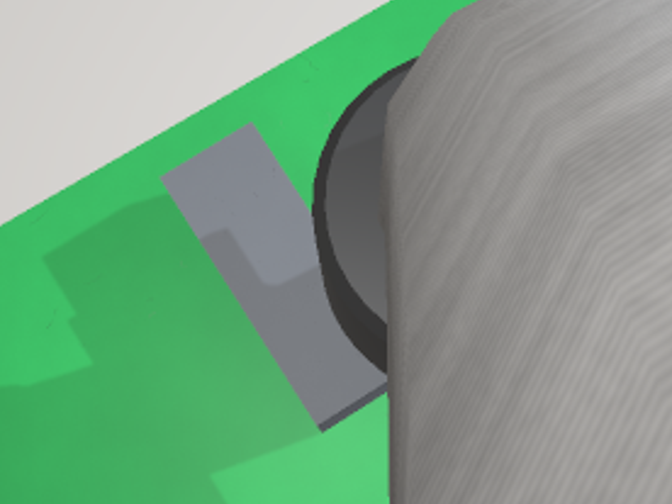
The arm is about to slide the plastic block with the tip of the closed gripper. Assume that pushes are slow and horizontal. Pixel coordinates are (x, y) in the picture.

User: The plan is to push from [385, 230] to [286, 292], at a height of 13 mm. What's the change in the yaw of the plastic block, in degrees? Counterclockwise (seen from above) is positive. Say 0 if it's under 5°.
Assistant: 0
